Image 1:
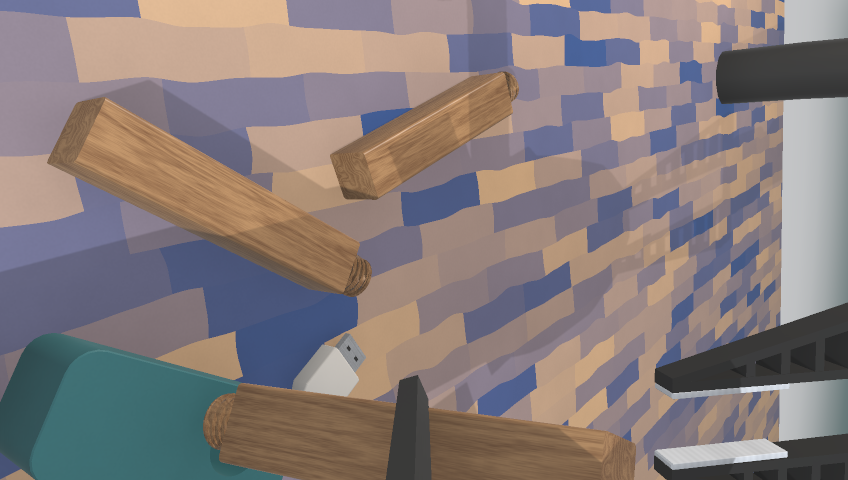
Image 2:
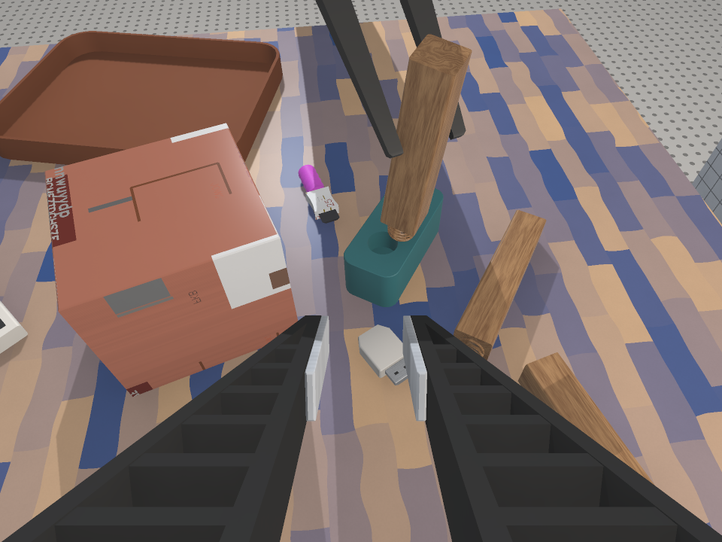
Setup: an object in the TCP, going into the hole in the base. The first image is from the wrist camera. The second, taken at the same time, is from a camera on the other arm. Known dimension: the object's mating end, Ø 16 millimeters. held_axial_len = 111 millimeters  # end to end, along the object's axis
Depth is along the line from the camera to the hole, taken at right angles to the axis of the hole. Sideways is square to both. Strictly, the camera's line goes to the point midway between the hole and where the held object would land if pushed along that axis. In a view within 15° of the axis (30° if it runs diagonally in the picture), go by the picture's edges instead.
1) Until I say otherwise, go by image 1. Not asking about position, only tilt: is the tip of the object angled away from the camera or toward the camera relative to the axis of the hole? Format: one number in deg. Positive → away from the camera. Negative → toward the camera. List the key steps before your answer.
Tip at (225,421)
50 mm back along its center line: (361,445)
If it were straight, that would be at (347,472)
The difference has a component of 4.6 px away from the camera
At about 2.88 px/mm, that's 4.6 / 2.88 = 1.6 mm
Its back end leans asin(1.6 / 50) = 2° that way, so its tip points toward the camera
Final answer: -2
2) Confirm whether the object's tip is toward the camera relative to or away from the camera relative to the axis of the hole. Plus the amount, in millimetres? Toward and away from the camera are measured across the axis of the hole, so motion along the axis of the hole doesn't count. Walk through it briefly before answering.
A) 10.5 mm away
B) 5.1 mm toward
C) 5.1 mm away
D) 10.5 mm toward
Image 1: tip at (225,421), hole at (236,446)
Image 2: tip at (401,230), hole at (382,242)
Let g be the gap along the axis, d the offset away from image 1's camera, and s the offset downward in image 1
s ≈ -5.1 mm
In image 1 it looks -5.9 mm out along the axis: 0.62 g + 0.78 d + 0.02 s = -5.9
In image 2 it looks 6.8 mm out along the axis: 0.66 g - 0.62 d + 0.43 s = 6.8
Solving: g = 3.8 mm, d = -10.5 mm
Final answer: D
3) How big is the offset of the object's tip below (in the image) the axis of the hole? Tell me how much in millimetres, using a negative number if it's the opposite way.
-5.1
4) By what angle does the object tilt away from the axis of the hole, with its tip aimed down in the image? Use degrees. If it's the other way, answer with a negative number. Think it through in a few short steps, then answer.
Tip at (225,421)
50 mm back along its center line: (361,445)
If it were straight, that would be at (347,472)
The difference has a component of 30.5 px up in the image
At about 4.52 px/mm, that's 30.5 / 4.52 = 6.7 mm
Its back end leans asin(6.7 / 50) = 8° that way, so its tip points down in the image
Final answer: 8
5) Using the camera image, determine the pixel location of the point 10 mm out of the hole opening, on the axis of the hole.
(256,455)
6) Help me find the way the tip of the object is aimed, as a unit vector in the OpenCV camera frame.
[-0.82, 0.04, 0.57]
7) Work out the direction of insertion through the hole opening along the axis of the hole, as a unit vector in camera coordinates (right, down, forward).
[-0.76, -0.06, 0.65]
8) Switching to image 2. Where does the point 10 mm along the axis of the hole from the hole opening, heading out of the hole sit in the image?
(382,230)
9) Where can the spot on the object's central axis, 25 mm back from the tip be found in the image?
(407,202)
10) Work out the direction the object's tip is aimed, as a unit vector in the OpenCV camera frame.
[-0.08, 0.52, 0.85]
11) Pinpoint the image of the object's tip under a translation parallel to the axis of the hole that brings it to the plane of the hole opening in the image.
(400,235)
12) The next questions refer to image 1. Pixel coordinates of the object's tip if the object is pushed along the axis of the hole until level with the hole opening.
(217,418)
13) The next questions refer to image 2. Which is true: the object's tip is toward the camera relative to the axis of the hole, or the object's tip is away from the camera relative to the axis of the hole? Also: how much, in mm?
6.0 mm away
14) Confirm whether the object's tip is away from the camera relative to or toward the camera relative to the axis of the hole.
away
